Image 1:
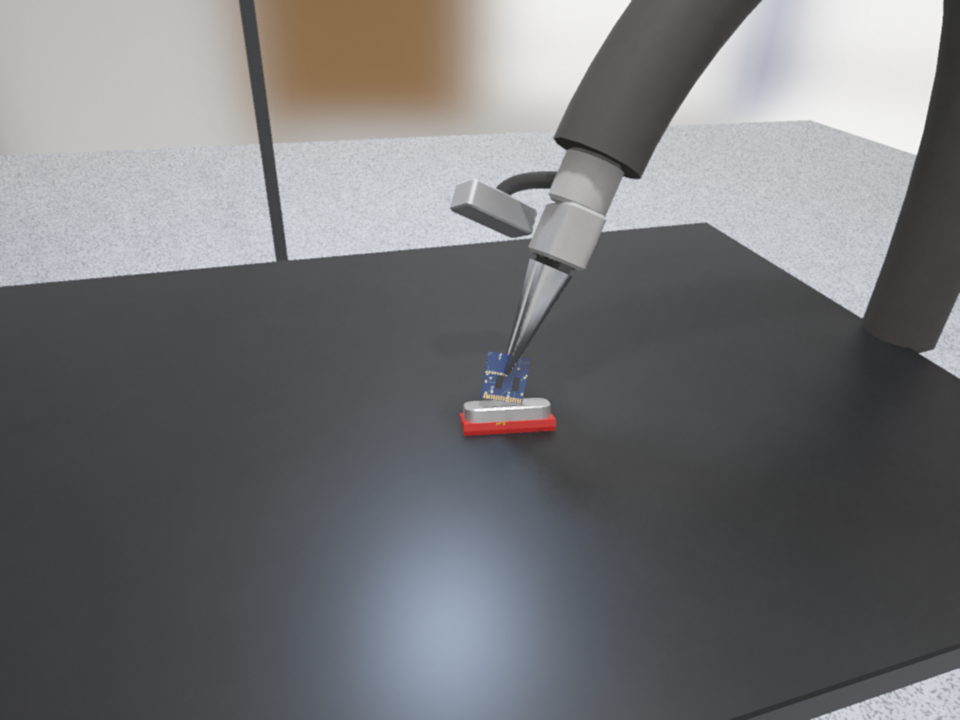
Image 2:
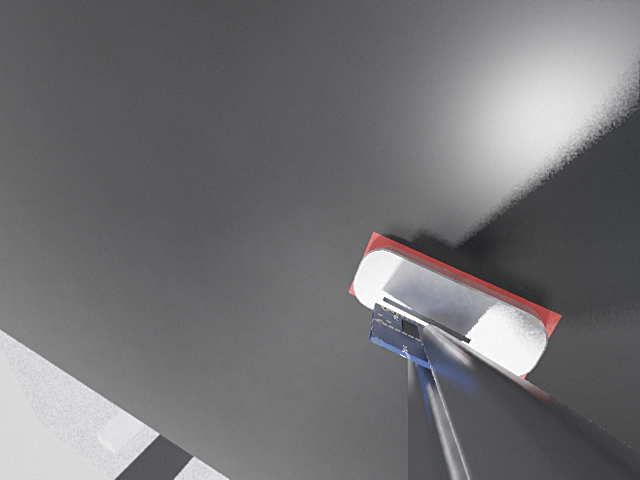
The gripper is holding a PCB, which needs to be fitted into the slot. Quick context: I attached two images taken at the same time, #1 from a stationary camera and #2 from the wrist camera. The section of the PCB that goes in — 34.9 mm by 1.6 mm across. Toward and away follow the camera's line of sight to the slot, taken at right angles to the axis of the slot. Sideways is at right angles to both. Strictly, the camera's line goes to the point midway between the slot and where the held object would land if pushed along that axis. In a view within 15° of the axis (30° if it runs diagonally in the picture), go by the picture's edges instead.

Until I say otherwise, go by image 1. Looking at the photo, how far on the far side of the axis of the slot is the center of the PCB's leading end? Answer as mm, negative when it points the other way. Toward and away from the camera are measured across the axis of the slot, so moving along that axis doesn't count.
-1.6
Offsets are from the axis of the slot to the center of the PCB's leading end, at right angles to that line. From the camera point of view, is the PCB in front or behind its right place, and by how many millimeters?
In front, 1.6 mm
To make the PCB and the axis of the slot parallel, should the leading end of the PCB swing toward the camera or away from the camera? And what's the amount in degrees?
9° away
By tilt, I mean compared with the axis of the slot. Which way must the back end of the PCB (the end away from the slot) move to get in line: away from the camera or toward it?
Toward it
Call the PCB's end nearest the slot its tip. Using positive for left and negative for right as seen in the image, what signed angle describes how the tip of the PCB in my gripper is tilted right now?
10°
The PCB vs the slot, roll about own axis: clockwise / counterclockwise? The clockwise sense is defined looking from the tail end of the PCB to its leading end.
Clockwise
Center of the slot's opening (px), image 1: (503, 406)
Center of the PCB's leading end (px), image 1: (501, 400)
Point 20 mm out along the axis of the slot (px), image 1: (503, 382)
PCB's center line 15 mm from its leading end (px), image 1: (504, 382)
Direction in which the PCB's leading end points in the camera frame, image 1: [-0.17, 0.98, 0.08]
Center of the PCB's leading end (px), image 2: (417, 323)
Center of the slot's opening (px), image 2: (425, 319)
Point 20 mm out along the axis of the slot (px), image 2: (417, 337)
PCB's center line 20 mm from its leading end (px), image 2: (422, 342)
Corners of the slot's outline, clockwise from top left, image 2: (384, 296), (471, 339), (468, 344), (382, 300)
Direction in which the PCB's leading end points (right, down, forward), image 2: [0.17, -0.11, 0.98]
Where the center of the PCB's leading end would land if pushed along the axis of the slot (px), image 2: (419, 319)
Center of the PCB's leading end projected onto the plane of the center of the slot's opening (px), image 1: (501, 406)
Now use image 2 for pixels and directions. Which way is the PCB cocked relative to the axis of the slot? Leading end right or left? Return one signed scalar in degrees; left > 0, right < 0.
11
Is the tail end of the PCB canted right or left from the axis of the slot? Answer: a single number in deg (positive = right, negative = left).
11
